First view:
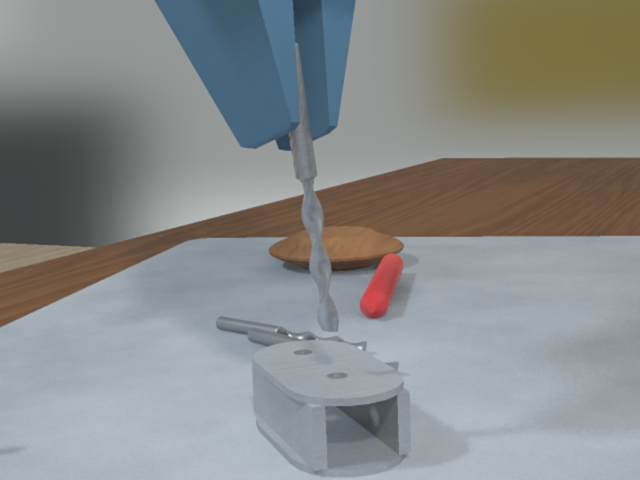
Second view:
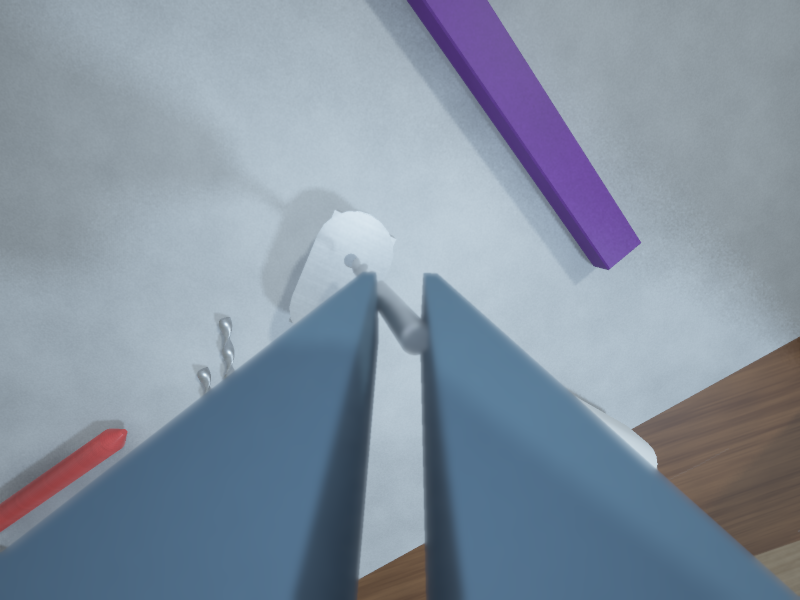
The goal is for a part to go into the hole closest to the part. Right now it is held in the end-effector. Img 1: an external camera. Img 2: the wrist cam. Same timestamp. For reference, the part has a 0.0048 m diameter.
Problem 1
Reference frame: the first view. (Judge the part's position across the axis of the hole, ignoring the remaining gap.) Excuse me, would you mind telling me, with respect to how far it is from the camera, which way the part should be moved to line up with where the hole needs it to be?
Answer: Farther from the camera
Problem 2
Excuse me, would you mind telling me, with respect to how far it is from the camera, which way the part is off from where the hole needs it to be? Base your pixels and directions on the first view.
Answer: Too near the camera
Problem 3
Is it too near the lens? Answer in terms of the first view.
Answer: Yes
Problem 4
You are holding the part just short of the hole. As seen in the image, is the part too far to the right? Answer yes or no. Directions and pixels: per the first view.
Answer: No
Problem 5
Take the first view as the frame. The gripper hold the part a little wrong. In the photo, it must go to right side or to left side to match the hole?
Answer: Right side
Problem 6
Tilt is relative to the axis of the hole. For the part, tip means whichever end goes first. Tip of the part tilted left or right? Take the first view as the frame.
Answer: Right
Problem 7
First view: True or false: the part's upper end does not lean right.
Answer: true
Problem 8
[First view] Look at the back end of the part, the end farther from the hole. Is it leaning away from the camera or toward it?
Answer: Toward it
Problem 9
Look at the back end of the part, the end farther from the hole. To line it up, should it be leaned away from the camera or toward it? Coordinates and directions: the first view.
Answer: Away
